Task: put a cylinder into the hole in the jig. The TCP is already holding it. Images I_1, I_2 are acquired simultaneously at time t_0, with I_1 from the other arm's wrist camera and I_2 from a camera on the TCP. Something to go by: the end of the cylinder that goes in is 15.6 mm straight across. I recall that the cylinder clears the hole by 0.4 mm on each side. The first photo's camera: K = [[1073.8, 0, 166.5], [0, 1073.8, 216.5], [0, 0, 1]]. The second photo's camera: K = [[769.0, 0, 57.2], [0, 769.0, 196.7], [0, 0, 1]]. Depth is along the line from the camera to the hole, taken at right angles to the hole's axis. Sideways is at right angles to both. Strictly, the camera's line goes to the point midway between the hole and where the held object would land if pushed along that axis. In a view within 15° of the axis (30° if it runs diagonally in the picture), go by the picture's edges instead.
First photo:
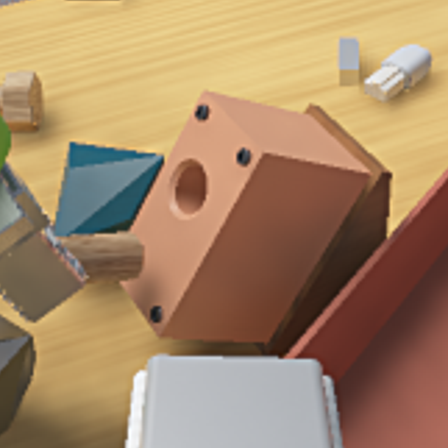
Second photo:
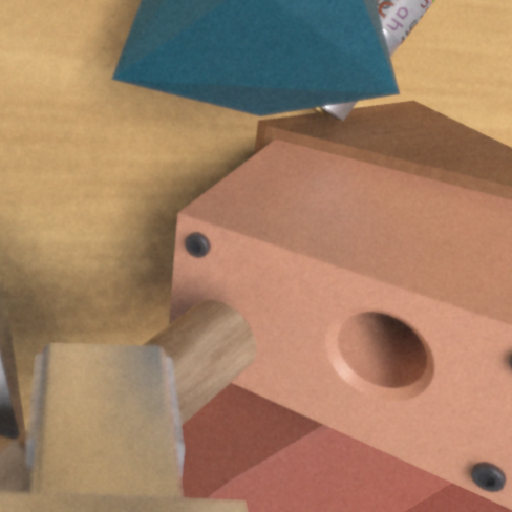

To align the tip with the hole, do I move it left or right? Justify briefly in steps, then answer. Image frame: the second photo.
Tip at (228, 329), hole at (377, 354)
Gap along the axis ≈ 8.1 mm
Pushed straight in, it lands at (246, 310)
Its miss has a component of 130.0 px left
Scale that way ≈ 5.36 px/mm
Offset = 130.0 / 5.36 = 24.3 mm
Answer: Right
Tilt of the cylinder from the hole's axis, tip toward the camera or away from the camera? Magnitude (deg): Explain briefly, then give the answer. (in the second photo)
Tip at (228, 329)
10 mm back along its center line: (198, 354)
If it were straight, that would be at (204, 355)
The difference has a component of 3.9 px away from the camera
At about 3.73 px/mm, that's 3.9 / 3.73 = 1.0 mm
Its rear end leans asin(1.0 / 10) = 6° that way, so its tip points toward the camera
Answer: Toward, 6 degrees
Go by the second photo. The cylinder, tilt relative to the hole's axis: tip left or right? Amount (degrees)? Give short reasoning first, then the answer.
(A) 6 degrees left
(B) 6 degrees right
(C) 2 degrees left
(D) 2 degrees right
Tip at (228, 329)
10 mm back along its center line: (198, 354)
If it were straight, that would be at (204, 355)
The difference has a component of 6.0 px left
At about 5.36 px/mm, that's 6.0 / 5.36 = 1.1 mm
Its rear end leans asin(1.1 / 10) = 6° that way, so its tip points right
Answer: B
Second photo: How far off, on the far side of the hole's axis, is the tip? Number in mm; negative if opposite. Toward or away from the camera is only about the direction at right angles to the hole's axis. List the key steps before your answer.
The second photo: tip at (228, 329), hole at (377, 354)
The first photo: tip at (134, 255), hole at (187, 189)
Let g be the gap along the axis, d the offset away from the second photo's camera, and s the offset to the right in the second photo
s ≈ -24.2 mm
In the second photo it looks 11.2 mm out along the axis: 0.6 g + 0.79 d + 0.1 s = 11.2
In the first photo it looks 13.5 mm out along the axis: 0.77 g - 0.41 d - 0.48 s = 13.5
Solving: g = 8.3 mm, d = 11.0 mm
Answer: 11.0
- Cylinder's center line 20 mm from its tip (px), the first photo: (82, 259)
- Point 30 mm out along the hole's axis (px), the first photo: (112, 177)
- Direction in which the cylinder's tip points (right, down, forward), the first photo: [0.80, -0.04, 0.60]
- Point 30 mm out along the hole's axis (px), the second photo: (317, 449)
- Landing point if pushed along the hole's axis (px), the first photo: (154, 257)
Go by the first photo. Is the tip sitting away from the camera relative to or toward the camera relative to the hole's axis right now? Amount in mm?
Away, 12.4 mm
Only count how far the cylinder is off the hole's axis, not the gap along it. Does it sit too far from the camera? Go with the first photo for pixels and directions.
Yes.
